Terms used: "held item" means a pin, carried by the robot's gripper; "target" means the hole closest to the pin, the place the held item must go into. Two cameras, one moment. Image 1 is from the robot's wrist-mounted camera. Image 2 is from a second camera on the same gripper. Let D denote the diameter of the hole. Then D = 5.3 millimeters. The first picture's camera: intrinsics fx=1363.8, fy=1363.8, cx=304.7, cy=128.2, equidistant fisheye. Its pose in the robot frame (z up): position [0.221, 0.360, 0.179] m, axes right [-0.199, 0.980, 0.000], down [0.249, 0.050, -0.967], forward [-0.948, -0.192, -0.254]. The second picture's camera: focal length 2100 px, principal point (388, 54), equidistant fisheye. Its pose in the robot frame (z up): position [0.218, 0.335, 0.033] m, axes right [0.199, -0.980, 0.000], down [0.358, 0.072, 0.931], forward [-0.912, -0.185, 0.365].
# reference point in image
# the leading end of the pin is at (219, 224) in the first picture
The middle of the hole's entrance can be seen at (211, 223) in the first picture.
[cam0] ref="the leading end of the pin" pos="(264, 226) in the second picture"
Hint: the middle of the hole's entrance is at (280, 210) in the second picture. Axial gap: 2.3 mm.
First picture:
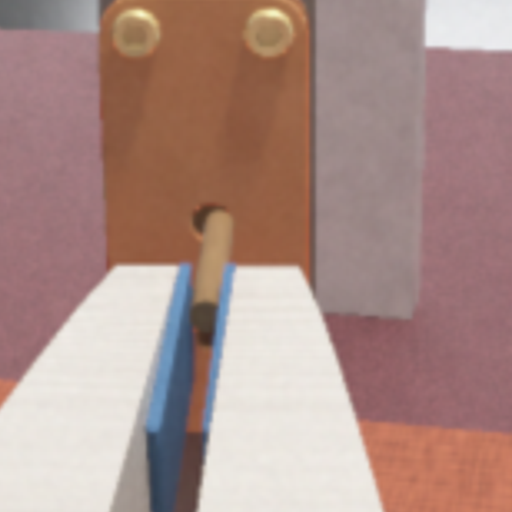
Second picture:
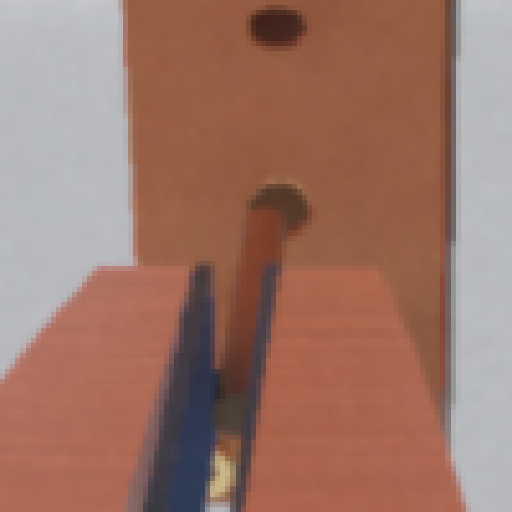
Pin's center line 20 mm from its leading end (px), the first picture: (212, 275)
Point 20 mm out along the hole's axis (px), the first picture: (200, 273)
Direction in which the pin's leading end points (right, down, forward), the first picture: [-0.01, -0.25, 0.97]
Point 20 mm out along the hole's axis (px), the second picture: (269, 313)
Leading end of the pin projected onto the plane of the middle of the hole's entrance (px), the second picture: (266, 216)
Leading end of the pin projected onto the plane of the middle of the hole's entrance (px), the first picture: (220, 219)
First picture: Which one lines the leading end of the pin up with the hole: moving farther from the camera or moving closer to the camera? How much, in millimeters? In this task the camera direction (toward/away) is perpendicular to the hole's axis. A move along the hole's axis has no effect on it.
1 mm farther
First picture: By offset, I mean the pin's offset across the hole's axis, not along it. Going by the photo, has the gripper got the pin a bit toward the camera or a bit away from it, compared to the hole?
A bit toward the camera, 1 mm.
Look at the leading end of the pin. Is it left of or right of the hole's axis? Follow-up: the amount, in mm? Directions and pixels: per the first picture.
1 mm right
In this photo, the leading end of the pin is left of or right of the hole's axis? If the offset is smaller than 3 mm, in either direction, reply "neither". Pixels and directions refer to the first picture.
neither
